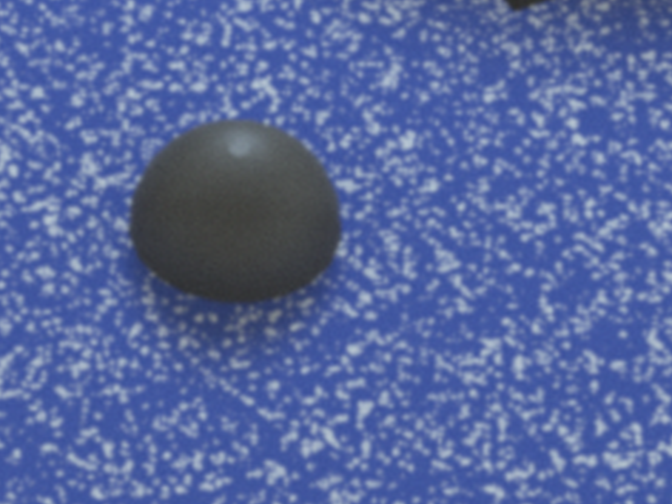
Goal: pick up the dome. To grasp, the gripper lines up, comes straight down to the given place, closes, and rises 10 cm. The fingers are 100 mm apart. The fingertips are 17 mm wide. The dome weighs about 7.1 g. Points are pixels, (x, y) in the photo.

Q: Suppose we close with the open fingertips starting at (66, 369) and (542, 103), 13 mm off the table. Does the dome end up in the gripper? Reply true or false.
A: false
